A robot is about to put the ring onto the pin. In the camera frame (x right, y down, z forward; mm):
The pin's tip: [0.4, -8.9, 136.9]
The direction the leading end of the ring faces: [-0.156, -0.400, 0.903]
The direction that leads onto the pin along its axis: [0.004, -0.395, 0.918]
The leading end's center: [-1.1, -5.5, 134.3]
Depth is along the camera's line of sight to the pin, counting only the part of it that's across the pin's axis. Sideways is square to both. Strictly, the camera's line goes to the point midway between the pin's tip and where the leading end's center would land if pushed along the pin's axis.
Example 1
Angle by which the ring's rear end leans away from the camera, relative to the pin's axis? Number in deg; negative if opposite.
0.4
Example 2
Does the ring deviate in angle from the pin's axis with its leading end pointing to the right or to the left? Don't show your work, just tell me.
Left
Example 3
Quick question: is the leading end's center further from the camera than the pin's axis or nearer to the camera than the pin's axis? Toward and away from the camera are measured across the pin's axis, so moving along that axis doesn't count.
Further
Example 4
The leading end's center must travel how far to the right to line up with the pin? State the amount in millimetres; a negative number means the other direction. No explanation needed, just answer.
1.4
